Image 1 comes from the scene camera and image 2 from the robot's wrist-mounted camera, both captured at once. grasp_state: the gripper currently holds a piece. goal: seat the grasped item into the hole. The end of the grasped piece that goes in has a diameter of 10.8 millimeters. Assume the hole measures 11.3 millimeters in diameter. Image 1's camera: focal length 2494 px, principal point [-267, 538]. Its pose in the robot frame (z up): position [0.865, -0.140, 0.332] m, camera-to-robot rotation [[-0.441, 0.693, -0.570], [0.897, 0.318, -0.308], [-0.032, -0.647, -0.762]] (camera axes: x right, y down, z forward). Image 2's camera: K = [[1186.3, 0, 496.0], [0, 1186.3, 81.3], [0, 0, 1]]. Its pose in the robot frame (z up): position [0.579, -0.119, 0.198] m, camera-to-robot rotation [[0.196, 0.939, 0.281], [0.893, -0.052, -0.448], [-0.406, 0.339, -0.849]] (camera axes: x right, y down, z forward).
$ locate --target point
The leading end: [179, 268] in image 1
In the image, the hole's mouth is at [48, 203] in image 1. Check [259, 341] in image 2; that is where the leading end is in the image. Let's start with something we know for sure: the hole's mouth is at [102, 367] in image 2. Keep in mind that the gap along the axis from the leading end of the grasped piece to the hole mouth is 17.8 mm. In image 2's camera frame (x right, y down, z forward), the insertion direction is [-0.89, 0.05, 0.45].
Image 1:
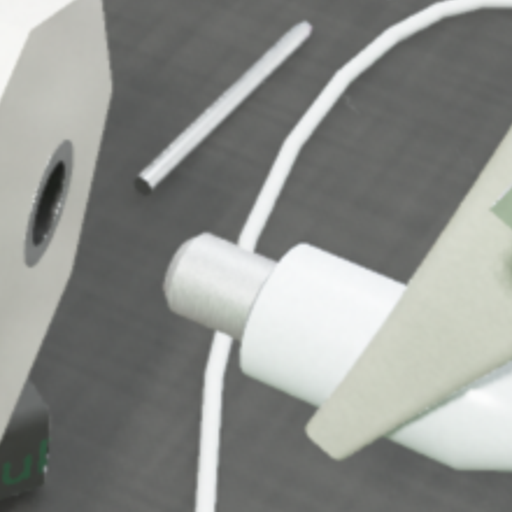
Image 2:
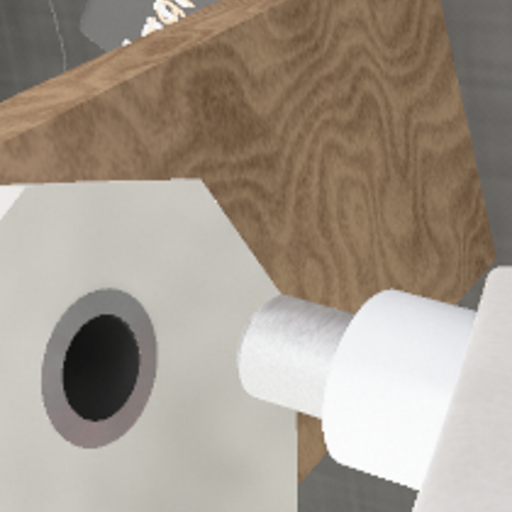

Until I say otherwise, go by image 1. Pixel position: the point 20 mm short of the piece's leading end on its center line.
[320, 329]
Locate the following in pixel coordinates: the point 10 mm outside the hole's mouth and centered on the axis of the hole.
[122, 225]
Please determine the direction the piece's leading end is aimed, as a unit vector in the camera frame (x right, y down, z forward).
[-0.79, -0.42, 0.45]
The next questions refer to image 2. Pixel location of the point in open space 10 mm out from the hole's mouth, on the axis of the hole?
[173, 372]
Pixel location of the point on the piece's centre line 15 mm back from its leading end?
[381, 378]
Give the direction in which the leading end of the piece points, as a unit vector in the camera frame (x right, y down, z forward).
[-0.90, -0.15, 0.42]
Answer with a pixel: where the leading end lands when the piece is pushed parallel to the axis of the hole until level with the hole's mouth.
[131, 334]
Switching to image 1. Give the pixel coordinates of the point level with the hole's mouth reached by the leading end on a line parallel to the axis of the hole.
[49, 229]
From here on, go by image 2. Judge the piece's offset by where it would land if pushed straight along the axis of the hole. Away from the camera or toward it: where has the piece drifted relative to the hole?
Away from it
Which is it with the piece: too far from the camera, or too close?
Too far from the camera, 3.8 mm.
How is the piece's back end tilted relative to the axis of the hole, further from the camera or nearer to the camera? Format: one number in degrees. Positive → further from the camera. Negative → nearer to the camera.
5
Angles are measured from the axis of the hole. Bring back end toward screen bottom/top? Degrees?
Toward screen top, 11°
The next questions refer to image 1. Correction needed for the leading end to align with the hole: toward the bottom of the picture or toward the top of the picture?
up
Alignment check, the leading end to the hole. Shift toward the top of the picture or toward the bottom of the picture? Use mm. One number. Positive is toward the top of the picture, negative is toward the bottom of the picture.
3.1
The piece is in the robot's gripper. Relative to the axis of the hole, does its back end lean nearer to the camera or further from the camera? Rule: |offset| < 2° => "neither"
nearer
